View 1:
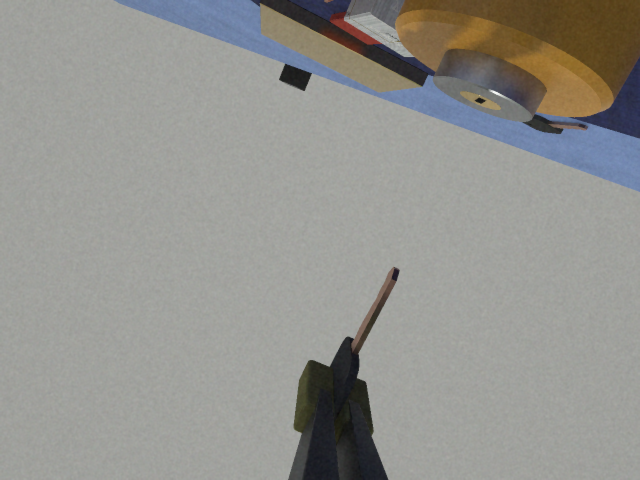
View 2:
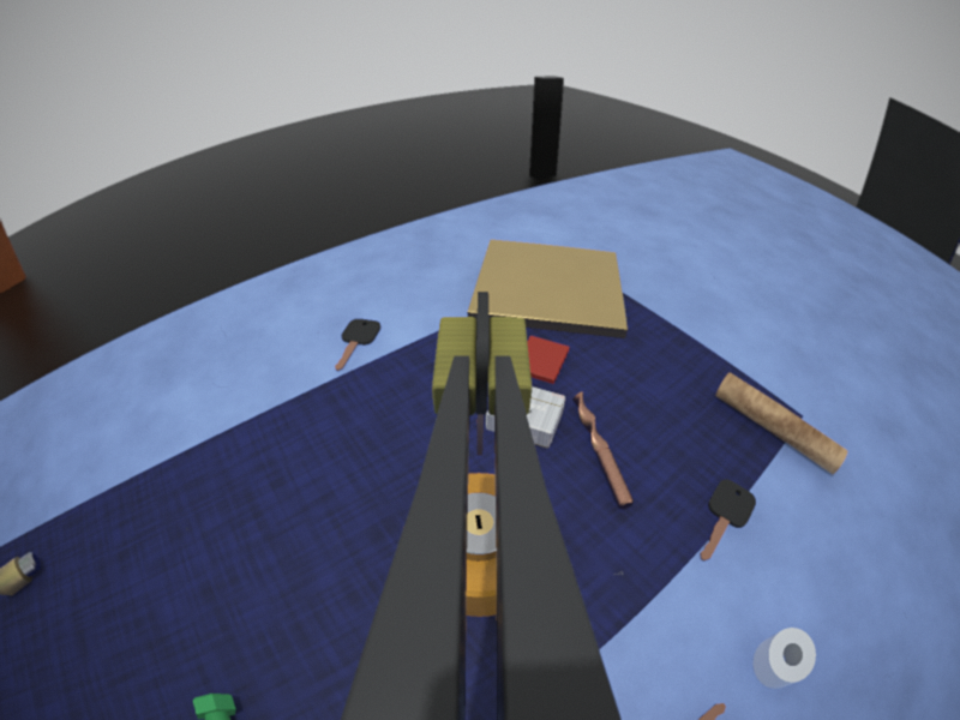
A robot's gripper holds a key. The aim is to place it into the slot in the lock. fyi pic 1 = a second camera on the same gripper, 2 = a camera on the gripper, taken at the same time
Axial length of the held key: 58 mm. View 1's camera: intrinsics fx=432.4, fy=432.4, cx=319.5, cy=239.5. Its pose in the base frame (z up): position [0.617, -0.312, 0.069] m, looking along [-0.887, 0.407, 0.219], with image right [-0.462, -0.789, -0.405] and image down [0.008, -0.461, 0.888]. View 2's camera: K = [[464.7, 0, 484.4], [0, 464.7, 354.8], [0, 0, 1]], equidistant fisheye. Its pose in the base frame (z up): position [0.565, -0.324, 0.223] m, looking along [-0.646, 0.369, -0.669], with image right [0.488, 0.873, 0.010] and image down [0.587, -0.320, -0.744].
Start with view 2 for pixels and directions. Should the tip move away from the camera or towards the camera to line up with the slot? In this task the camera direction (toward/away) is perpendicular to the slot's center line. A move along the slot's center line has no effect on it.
away
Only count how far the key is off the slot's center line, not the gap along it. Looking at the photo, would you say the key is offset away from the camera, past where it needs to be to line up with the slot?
No
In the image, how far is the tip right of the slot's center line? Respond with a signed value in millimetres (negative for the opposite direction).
0.3
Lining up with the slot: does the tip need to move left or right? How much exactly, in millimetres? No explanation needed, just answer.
0.3 mm left
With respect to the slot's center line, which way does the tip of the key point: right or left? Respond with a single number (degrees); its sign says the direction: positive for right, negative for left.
-1
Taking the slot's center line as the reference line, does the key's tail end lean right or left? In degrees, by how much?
1 degree right
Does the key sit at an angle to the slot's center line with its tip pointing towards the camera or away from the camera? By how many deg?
0 degrees
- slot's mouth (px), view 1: [480, 100]
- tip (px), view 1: [396, 268]
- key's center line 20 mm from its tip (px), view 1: [368, 321]
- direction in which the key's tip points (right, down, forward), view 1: [0.42, -0.88, -0.22]
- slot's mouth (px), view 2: [478, 522]
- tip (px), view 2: [479, 452]
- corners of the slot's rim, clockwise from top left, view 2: [474, 515], [480, 514], [482, 528], [477, 529]
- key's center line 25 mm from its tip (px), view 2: [480, 402]
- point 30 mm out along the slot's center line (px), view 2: [478, 486]
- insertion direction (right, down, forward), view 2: [-0.01, 0.74, 0.67]
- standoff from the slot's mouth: 55.9 mm
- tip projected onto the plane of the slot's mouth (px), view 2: [479, 527]
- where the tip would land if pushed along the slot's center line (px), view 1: [482, 99]
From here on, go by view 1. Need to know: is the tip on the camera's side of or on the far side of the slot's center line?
camera's side
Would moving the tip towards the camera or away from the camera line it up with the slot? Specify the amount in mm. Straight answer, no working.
2.9 mm away
